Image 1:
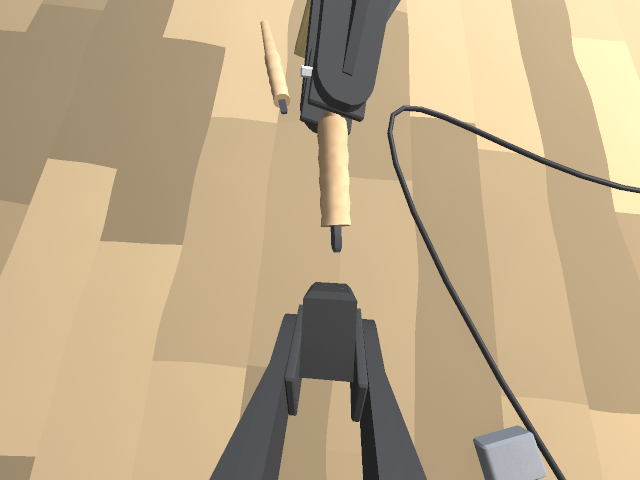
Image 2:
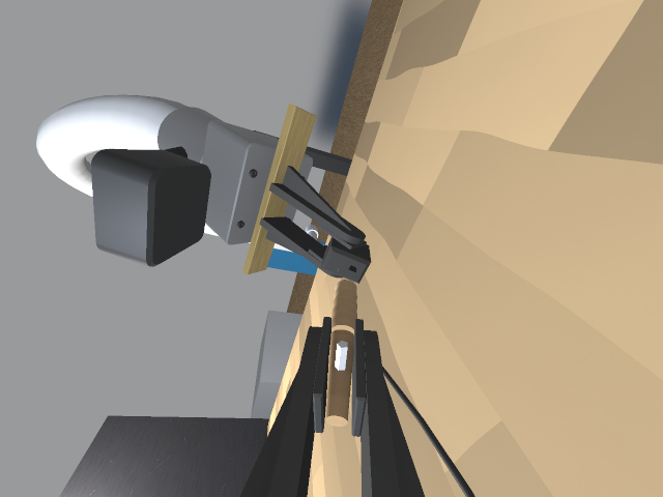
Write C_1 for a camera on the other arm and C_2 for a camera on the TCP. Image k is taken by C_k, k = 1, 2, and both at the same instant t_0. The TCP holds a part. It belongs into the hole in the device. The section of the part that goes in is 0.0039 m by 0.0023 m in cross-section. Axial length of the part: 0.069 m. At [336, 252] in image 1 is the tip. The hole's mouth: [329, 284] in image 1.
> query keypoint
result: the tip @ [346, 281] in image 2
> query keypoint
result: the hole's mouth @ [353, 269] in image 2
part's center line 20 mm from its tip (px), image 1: [334, 190]
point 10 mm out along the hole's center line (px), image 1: [330, 254]
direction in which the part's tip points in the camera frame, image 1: [0.04, 1.00, 0.03]
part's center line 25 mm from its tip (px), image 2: [344, 309]
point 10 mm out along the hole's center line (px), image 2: [353, 279]
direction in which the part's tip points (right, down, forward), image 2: [0.10, -0.35, 0.93]
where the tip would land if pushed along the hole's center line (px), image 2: [347, 270]
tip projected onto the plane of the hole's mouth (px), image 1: [335, 286]
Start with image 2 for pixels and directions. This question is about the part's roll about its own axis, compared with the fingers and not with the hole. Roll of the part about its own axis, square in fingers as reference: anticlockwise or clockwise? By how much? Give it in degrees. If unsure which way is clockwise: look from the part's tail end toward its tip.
Can't tell exactly from this view: probably between 25° clockwise and 7° anticlockwise. I'd look again from closer, or from another side.
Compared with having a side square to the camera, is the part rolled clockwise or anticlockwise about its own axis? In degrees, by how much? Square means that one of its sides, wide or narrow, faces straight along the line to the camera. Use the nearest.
Hard to tell from this view: somewhere between 31° clockwise and 6° anticlockwise. I'd look again from closer, or from another side.
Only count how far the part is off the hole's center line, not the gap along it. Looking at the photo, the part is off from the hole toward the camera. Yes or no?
No
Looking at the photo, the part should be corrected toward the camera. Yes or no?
Yes
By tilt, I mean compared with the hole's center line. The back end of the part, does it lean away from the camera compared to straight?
No
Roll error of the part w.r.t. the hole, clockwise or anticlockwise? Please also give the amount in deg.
Unclear from this view: somewhere between 12° anticlockwise and 45° anticlockwise. A closer look or another angle would help.
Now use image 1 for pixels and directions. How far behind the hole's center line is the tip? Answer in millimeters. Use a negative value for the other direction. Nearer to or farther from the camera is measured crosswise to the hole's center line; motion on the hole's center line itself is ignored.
-3
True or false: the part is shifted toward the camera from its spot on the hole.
True
